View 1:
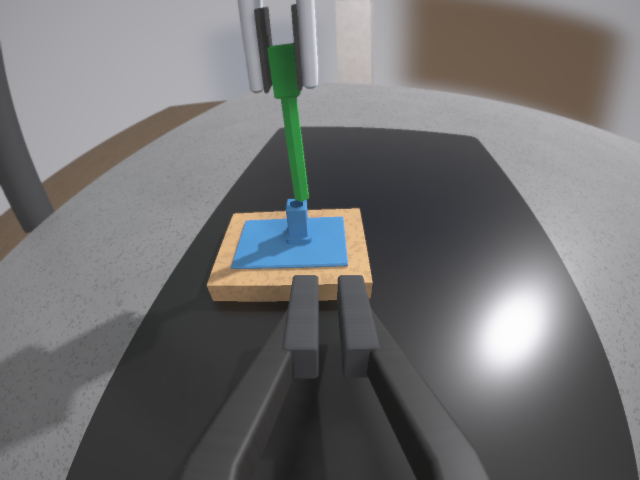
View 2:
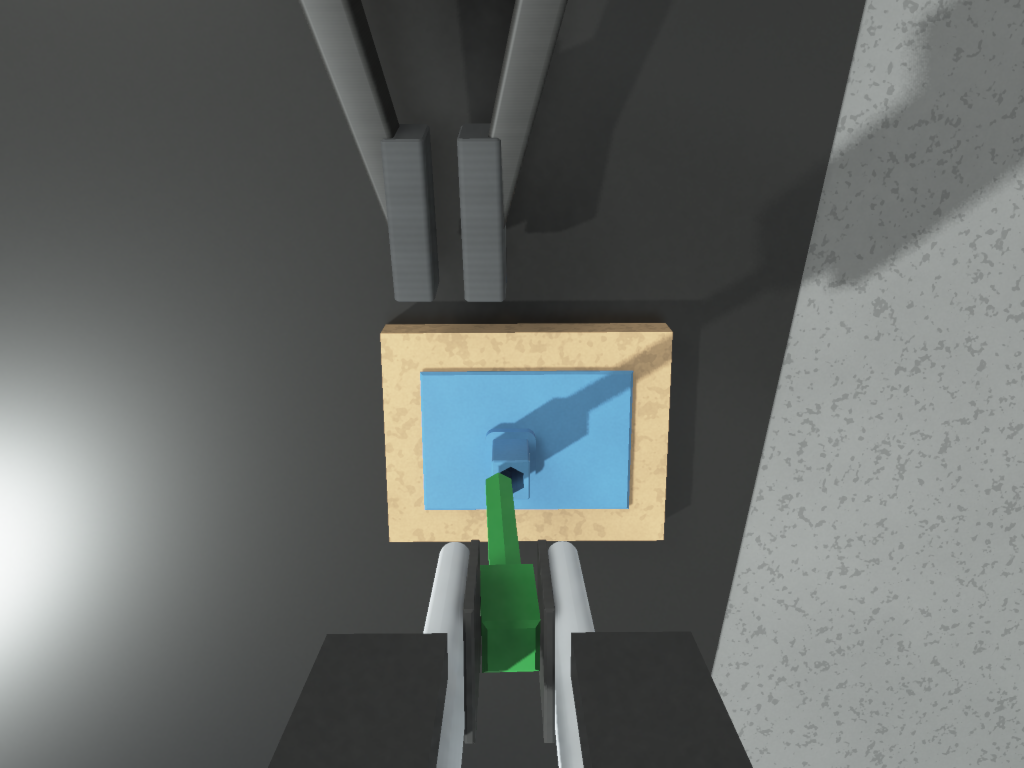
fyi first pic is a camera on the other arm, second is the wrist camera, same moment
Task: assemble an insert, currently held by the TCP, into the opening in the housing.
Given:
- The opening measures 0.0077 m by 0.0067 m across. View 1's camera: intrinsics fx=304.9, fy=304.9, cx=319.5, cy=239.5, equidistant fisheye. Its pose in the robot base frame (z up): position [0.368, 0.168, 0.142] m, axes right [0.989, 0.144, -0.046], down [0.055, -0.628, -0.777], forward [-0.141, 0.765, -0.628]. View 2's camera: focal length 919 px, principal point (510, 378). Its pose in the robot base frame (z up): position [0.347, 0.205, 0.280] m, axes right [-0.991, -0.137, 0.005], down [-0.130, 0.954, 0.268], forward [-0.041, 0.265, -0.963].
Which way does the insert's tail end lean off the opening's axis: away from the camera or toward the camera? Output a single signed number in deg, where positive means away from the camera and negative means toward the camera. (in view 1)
1
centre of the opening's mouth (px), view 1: (296, 203)
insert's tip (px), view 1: (302, 198)
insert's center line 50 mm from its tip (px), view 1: (288, 96)
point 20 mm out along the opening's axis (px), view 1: (292, 167)
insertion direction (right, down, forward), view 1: [0.05, 0.78, 0.63]
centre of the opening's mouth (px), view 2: (510, 480)
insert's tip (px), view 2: (498, 485)
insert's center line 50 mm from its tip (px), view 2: (506, 585)
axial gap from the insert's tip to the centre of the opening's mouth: 3.3 mm
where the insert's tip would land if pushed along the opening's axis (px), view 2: (498, 480)
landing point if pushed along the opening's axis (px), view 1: (302, 203)
